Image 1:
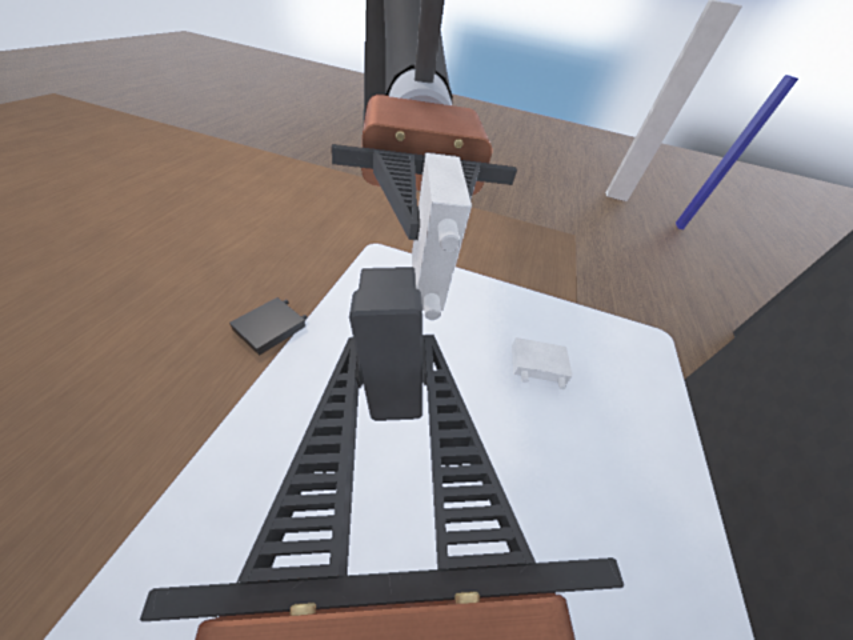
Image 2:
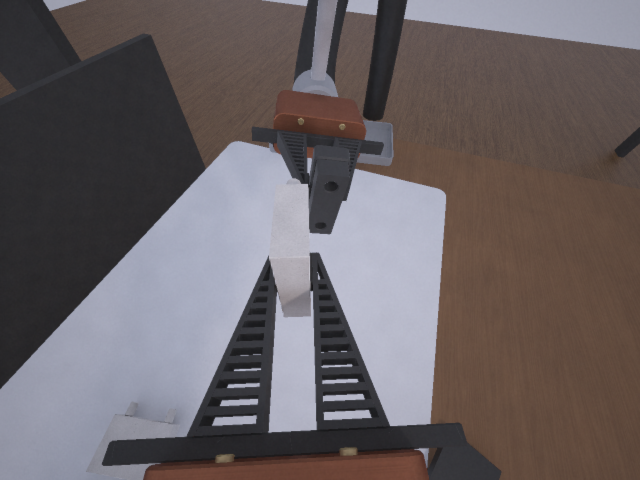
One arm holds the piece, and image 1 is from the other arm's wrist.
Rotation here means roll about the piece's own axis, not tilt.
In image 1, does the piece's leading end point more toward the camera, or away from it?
Toward
